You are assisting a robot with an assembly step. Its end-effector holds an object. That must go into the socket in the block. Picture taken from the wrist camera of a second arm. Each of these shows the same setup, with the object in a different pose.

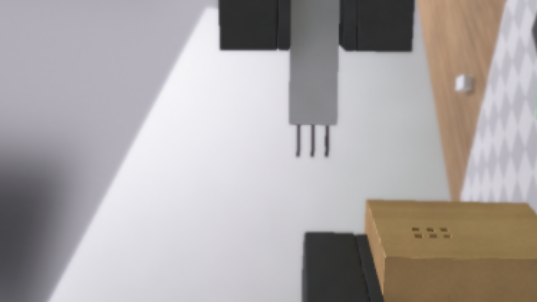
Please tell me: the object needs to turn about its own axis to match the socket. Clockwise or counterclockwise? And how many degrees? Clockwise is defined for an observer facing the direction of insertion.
counterclockwise, 4 degrees

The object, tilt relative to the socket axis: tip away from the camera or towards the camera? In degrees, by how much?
towards, 4 degrees

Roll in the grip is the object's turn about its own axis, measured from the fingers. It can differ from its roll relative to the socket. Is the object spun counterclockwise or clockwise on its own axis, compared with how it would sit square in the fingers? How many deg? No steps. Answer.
clockwise, 4 degrees

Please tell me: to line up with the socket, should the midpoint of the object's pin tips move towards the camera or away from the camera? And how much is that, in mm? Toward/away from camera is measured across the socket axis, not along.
towards, 2 mm

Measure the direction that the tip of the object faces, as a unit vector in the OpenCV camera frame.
[-0.01, 1.00, 0.02]

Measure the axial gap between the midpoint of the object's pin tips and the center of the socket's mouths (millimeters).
11 mm

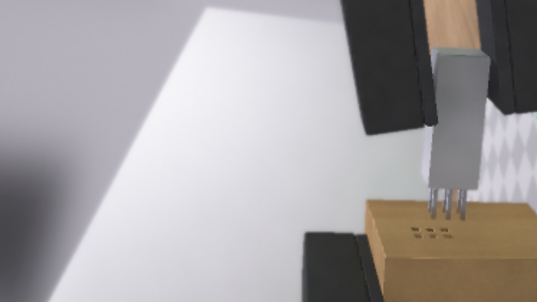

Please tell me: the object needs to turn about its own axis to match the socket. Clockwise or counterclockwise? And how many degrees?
counterclockwise, 2 degrees

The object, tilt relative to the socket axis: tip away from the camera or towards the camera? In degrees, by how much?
away, 1 degree

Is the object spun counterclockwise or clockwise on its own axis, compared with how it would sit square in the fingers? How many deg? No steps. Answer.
0 degrees

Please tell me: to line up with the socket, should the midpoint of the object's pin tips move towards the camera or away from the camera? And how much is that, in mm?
towards, 2 mm

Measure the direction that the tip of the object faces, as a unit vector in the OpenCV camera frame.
[-0.06, 0.99, 0.12]

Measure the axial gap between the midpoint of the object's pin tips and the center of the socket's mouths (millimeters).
3 mm

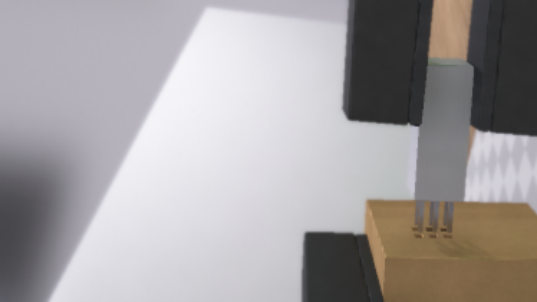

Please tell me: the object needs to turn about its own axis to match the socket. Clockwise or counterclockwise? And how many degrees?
0 degrees

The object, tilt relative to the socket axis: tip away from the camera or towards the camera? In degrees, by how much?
0 degrees

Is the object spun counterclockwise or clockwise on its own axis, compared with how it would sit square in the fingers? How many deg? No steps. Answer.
0 degrees

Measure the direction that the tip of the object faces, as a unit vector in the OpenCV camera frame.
[-0.05, 0.99, 0.10]

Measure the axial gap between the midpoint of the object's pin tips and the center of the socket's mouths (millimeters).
1 mm

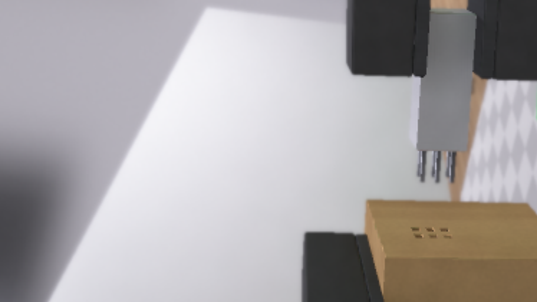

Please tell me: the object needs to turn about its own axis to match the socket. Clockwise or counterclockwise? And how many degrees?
0 degrees

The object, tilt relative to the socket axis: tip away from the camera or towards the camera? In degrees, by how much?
0 degrees

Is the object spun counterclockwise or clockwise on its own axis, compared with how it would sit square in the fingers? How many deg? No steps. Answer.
0 degrees

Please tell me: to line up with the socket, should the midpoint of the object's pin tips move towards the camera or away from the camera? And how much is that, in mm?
0 mm

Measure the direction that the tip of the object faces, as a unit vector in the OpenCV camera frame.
[-0.05, 0.99, 0.10]

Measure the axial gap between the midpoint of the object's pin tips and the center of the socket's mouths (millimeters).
10 mm

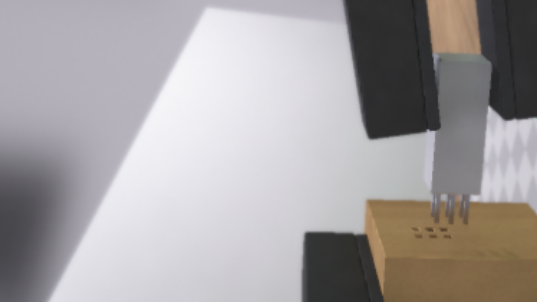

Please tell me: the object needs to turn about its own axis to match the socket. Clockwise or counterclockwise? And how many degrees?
counterclockwise, 1 degree

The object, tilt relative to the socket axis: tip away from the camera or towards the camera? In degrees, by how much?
away, 2 degrees

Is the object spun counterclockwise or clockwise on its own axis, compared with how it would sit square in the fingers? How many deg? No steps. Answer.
0 degrees

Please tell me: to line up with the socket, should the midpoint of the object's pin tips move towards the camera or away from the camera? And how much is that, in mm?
towards, 3 mm

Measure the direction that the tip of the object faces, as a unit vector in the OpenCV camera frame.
[-0.05, 0.99, 0.14]

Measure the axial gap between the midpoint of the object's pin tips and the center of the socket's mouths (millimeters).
2 mm

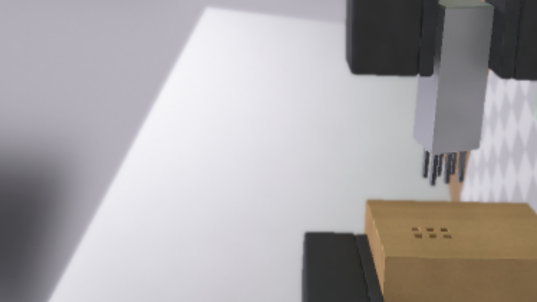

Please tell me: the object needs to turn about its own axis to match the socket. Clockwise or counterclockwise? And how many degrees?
clockwise, 17 degrees

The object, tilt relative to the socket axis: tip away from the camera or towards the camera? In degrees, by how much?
away, 6 degrees

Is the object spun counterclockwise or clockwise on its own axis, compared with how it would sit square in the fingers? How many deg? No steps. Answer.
counterclockwise, 17 degrees

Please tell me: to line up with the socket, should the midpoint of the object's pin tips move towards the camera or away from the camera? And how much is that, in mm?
away, 7 mm

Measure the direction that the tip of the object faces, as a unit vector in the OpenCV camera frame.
[-0.05, 0.98, 0.21]

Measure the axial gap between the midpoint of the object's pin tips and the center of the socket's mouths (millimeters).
12 mm

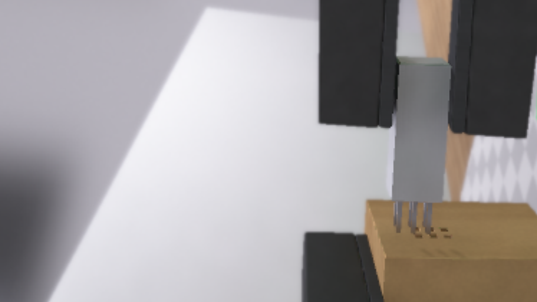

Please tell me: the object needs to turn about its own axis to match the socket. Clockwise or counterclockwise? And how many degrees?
counterclockwise, 1 degree

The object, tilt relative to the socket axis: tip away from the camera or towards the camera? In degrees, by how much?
0 degrees

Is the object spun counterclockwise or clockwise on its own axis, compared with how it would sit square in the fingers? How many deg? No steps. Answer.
counterclockwise, 7 degrees

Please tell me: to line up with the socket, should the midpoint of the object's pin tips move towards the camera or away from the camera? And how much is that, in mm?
away, 2 mm

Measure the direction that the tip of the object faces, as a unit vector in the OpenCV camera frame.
[-0.05, 0.99, 0.10]

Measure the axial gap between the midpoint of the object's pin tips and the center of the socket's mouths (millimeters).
1 mm

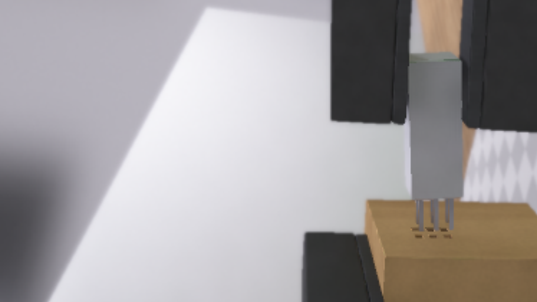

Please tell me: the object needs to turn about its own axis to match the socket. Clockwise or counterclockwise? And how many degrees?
counterclockwise, 1 degree

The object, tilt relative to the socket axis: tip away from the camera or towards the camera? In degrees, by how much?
away, 2 degrees

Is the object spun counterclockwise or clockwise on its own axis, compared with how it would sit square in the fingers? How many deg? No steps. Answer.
counterclockwise, 4 degrees

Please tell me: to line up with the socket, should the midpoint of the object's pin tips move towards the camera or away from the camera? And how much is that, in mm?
away, 2 mm

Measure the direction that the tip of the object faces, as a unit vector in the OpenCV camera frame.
[0.04, 0.99, 0.11]

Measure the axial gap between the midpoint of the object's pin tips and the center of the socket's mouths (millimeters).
2 mm
